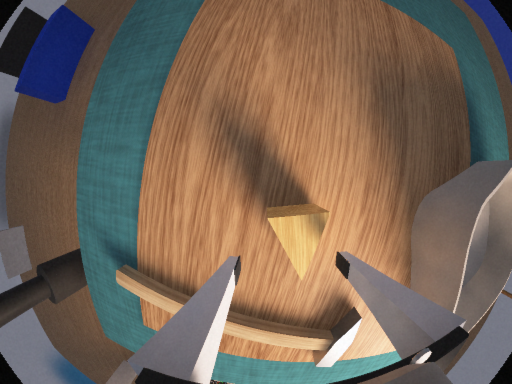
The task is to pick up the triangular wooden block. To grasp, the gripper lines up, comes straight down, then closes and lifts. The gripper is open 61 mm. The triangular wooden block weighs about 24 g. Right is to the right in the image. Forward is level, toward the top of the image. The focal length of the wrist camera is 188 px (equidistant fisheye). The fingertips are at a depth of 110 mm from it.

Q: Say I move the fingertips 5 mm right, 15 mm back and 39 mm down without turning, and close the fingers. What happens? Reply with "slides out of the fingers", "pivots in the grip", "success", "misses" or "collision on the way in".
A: success

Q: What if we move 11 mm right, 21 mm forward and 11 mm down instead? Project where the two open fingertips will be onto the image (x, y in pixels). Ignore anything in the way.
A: (259, 225) and (347, 222)

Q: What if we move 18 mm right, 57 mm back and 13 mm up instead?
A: (267, 339) and (350, 330)

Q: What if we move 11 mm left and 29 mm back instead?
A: (225, 298) and (314, 296)

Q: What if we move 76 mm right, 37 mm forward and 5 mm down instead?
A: (357, 203) and (419, 199)

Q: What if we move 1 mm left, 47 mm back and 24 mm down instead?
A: (244, 299) and (317, 296)
